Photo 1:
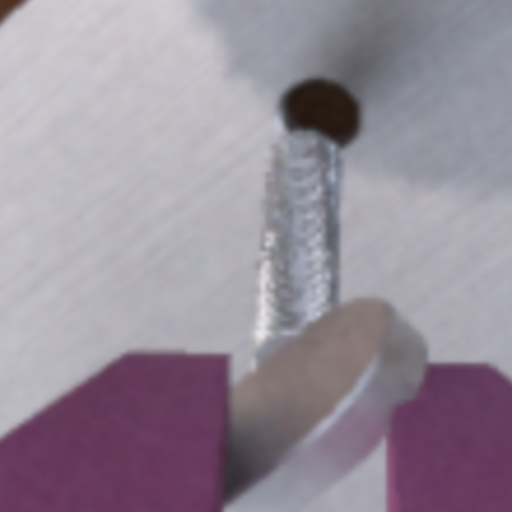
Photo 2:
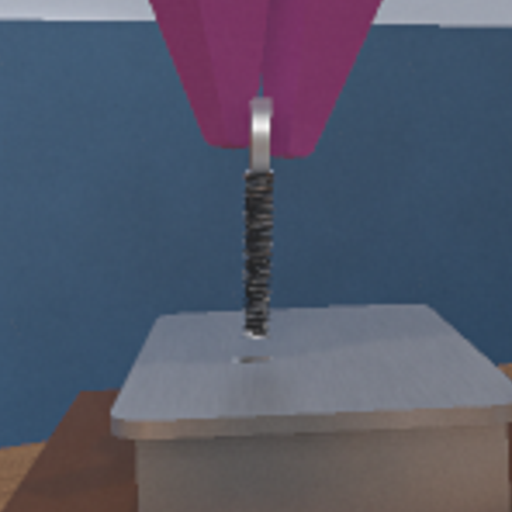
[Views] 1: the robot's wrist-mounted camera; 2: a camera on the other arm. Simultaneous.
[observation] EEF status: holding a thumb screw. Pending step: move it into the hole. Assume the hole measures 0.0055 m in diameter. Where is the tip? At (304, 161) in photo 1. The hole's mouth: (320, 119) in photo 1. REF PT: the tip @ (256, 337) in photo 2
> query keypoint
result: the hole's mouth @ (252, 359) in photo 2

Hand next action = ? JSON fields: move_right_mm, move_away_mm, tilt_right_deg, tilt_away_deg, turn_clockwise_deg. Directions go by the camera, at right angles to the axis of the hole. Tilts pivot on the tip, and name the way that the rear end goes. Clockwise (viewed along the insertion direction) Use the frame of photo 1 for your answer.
{"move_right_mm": 0.0, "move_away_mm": -1.4, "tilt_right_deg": -7, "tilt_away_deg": 6, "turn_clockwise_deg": 0}
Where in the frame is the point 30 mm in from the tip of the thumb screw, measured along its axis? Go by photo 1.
(292, 408)
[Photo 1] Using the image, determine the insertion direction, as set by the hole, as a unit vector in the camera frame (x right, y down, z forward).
[0.15, -0.59, 0.79]
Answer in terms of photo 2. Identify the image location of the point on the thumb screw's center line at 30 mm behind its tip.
(260, 147)
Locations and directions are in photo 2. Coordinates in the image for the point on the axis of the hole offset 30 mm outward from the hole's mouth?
(244, 167)
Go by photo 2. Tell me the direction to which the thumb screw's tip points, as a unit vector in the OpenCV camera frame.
[-0.02, 0.99, -0.13]
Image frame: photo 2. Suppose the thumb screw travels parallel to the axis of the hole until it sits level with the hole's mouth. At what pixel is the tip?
(257, 360)
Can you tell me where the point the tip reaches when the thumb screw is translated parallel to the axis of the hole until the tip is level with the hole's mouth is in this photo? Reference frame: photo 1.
(313, 136)
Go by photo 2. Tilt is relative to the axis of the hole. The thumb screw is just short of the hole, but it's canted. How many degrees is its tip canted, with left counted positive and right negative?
+3.7°
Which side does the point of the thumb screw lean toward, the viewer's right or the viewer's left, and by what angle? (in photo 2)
The viewer's left, 3.7°
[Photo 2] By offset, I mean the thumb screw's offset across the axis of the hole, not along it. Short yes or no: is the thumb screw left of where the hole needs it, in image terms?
No
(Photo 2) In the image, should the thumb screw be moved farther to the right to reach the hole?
No
